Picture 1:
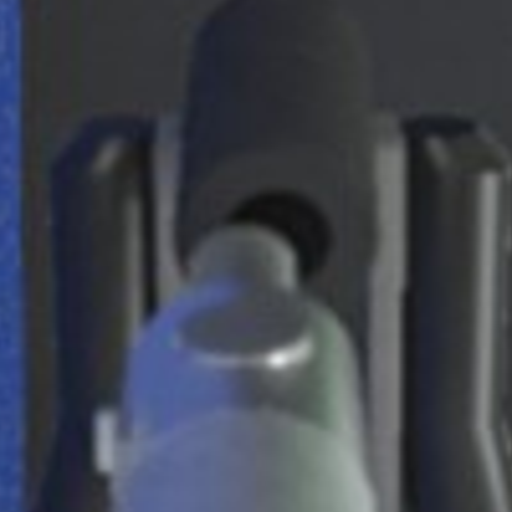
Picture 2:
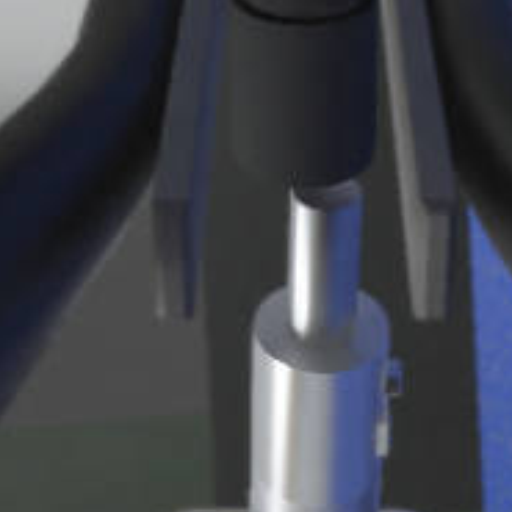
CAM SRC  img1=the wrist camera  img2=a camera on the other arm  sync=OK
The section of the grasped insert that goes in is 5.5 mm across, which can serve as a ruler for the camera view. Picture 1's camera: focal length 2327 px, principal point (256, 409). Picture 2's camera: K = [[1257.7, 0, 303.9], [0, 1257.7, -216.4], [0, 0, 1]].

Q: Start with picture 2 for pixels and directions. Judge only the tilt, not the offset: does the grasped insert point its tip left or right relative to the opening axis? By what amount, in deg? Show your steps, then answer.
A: Tip at (326, 190)
20 mm back along its center line: (318, 405)
If it were straight, that would be at (325, 408)
The difference has a component of 6.8 px left
At about 12.27 px/mm, that's 6.8 / 12.27 = 0.6 mm
Its back end leans asin(0.6 / 20) = 2° that way, so its tip points right
Answer: 2° right
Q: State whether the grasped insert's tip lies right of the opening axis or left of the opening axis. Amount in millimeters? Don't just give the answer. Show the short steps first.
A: Tip at (326, 190), opening at (304, 152)
Gap along the axis ≈ 2.9 mm
Pushed straight in, it lands at (326, 156)
Its miss has a component of 22.2 px right
Scale that way ≈ 12.98 px/mm
Offset = 22.2 / 12.98 = 1.7 mm
Answer: 1.7 mm right
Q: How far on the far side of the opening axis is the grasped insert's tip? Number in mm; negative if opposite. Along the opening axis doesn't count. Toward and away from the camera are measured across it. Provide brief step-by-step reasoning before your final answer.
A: Picture 2: tip at (326, 190), opening at (304, 152)
Picture 1: tip at (242, 273), opening at (275, 239)
Let g be the gap along the axis, d the offset away from picture 2's camera, and s the offset to the right in picture 2
s ≈ 1.7 mm
In picture 2 it looks 2.8 mm out along the axis: 0.86 g - 0.51 d + 0.01 s = 2.8
In picture 1 it looks 1.8 mm out along the axis: 0.42 g - 0.91 d + 0.03 s = 1.8
Solving: g = 2.9 mm, d = -0.6 mm
Answer: -0.6
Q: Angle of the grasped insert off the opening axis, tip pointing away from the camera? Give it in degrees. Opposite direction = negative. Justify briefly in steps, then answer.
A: Tip at (326, 190)
20 mm back along its center line: (318, 405)
If it were straight, that would be at (325, 408)
The difference has a component of 2.4 px away from the camera
At about 8.96 px/mm, that's 2.4 / 8.96 = 0.3 mm
Its back end leans asin(0.3 / 20) = 1° that way, so its tip points toward the camera
Answer: -1
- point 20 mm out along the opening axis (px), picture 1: (271, 430)
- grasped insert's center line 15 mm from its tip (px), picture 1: (243, 413)
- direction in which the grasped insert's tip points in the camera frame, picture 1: [-0.01, -0.48, 0.88]
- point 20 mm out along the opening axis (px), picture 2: (304, 372)
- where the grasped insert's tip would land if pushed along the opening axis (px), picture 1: (243, 249)
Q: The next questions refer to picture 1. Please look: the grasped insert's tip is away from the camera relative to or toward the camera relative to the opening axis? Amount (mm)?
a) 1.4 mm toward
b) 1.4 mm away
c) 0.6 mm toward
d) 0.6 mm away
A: d
